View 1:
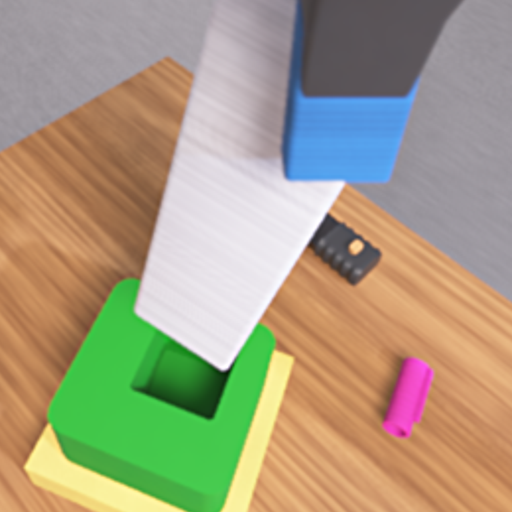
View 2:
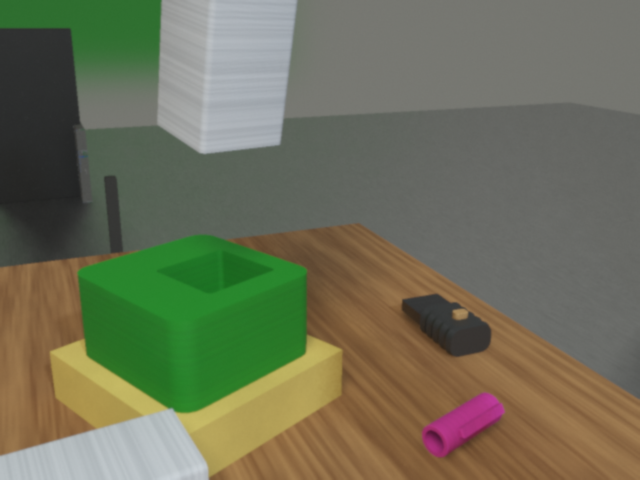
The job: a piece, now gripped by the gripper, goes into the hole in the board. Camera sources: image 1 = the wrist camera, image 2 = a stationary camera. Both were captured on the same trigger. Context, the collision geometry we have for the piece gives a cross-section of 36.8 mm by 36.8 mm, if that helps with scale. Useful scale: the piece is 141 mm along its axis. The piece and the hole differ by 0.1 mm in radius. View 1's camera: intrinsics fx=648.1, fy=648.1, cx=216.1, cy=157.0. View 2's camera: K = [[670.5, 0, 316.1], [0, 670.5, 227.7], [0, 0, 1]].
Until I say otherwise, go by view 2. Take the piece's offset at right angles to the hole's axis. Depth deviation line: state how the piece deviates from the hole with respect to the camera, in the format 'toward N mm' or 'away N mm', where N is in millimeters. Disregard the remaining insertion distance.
toward 5.6 mm
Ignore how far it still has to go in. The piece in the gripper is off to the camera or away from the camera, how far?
To the camera, 5.6 mm.
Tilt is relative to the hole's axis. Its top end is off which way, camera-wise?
Toward the camera.
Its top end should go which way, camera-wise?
Away from the camera.
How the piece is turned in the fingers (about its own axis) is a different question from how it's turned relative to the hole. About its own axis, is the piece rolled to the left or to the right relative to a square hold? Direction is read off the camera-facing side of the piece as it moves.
Left
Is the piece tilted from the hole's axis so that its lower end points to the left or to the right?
Left
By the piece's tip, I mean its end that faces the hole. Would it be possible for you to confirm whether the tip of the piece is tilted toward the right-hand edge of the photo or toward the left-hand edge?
It is tilted toward the left-hand edge.
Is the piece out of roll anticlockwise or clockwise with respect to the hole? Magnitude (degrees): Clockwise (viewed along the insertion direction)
Clockwise, 9°
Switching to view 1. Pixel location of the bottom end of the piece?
(205, 298)
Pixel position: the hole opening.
(187, 364)
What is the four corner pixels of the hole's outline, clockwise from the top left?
(164, 312), (243, 341), (212, 422), (128, 388)
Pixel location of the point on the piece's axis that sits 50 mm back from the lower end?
(238, 224)
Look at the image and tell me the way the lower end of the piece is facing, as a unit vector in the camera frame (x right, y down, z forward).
[-0.21, 0.60, 0.77]
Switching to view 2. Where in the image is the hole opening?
(215, 270)
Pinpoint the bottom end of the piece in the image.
(218, 133)
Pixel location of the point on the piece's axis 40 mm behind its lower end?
(226, 31)
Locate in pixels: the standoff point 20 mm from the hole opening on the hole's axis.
(213, 226)
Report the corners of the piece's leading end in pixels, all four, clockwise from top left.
(155, 123), (233, 116), (282, 144), (201, 153)
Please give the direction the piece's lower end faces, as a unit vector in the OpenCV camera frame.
[-0.14, 0.90, 0.42]
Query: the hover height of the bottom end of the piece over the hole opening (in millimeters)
60.8 mm
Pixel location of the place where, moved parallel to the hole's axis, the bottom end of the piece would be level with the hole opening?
(223, 274)
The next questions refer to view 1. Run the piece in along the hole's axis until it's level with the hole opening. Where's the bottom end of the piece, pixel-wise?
(201, 371)
